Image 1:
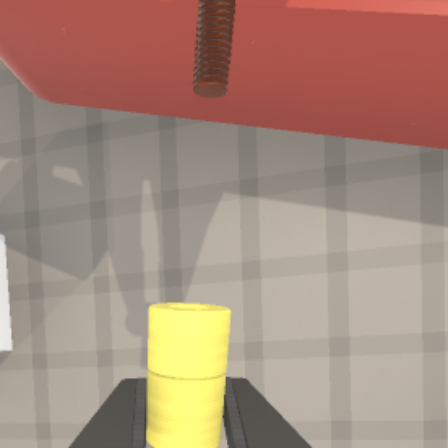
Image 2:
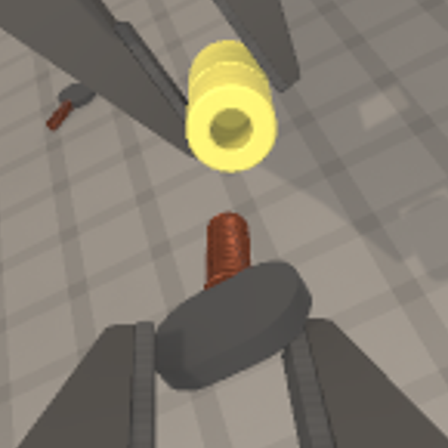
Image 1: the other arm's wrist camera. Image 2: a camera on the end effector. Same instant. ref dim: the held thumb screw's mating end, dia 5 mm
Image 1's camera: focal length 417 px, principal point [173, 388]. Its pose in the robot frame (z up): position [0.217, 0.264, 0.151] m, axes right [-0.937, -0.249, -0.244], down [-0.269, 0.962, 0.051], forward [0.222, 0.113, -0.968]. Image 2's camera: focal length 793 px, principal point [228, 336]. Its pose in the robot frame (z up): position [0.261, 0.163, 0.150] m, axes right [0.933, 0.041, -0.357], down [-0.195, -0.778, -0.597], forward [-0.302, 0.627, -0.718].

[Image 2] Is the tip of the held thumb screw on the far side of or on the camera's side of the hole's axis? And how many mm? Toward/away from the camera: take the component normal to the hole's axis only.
0 mm
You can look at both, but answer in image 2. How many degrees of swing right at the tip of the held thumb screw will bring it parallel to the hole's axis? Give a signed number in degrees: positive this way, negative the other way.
-1
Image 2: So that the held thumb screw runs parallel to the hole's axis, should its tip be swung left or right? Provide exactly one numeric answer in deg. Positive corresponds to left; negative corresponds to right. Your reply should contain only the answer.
1
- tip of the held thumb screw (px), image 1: [209, 91]
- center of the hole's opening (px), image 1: [190, 306]
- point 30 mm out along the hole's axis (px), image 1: [201, 89]
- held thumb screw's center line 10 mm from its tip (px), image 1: [217, 4]
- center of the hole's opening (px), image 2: [231, 131]
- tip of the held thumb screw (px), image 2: [228, 230]
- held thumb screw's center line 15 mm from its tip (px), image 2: [228, 304]
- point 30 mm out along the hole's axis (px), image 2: [238, 228]
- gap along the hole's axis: 30 mm
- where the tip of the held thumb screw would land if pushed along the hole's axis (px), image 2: [223, 133]
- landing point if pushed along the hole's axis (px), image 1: [197, 307]
